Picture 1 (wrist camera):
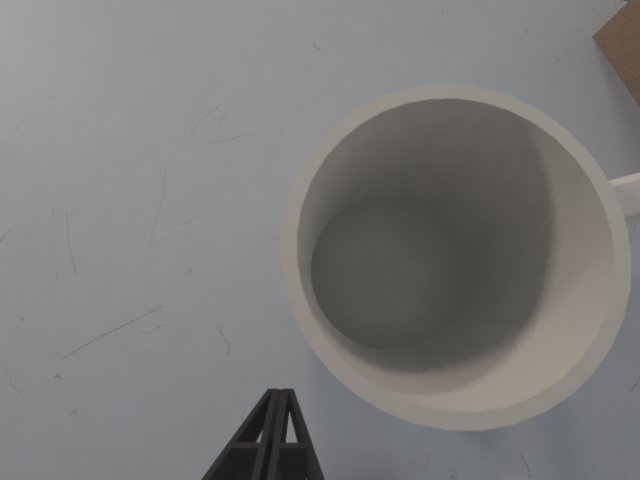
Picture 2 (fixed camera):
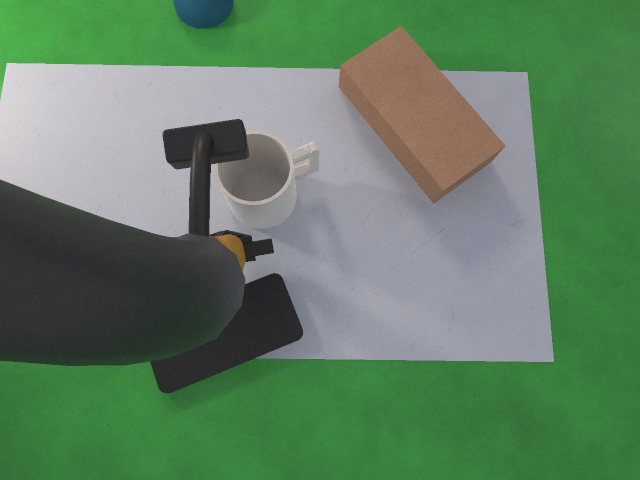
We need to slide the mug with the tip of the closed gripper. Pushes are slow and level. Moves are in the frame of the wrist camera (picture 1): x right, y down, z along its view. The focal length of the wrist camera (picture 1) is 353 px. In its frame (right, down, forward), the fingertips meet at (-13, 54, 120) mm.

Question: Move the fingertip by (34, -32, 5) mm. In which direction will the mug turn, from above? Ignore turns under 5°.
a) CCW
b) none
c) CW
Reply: b

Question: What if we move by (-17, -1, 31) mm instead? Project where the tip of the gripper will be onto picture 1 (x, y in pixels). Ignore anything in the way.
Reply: (250, 364)
